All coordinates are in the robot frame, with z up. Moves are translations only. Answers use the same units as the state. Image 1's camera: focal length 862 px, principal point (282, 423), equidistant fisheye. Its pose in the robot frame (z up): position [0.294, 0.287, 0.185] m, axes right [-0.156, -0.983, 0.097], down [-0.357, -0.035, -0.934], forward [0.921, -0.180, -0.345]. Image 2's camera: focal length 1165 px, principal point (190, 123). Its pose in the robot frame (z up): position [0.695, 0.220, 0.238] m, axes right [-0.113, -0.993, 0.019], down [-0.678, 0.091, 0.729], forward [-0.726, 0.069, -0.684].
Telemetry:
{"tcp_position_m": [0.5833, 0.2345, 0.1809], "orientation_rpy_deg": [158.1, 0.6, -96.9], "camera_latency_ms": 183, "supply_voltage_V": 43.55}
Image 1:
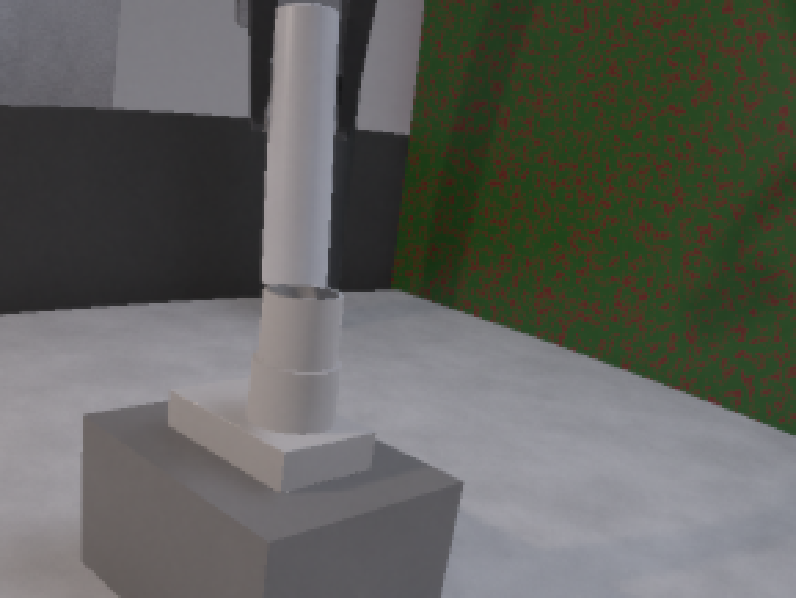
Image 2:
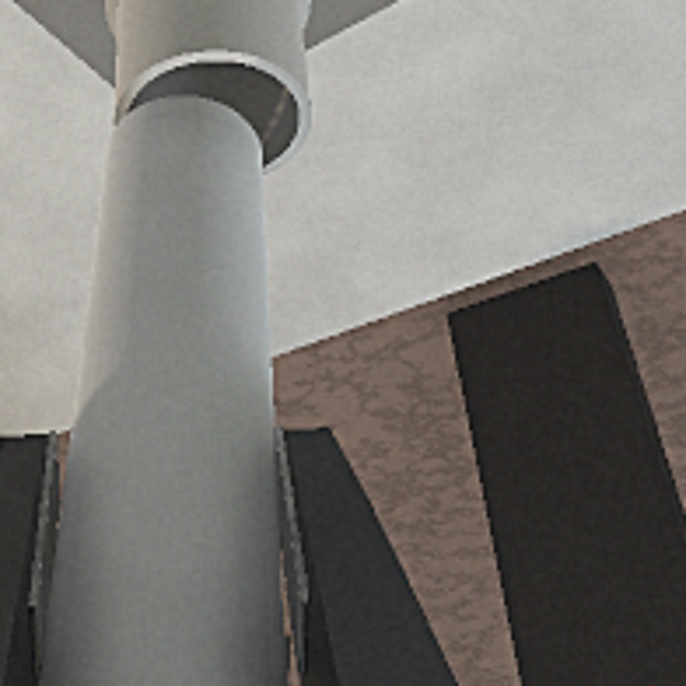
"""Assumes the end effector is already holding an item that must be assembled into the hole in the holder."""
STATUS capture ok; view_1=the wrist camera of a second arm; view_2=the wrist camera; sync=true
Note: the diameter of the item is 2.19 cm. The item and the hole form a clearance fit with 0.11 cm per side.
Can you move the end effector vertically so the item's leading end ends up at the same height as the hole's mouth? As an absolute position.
[0.5833, 0.2345, 0.1779]
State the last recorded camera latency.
183 ms
